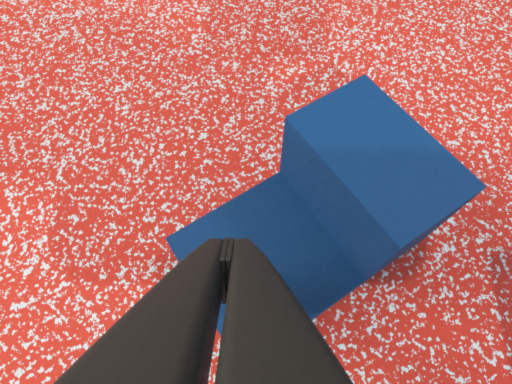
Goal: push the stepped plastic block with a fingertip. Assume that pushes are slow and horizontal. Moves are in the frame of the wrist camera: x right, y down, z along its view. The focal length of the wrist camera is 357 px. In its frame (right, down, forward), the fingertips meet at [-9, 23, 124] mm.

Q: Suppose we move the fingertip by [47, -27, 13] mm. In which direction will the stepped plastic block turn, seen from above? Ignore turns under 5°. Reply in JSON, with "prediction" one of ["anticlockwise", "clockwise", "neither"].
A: {"prediction": "neither"}
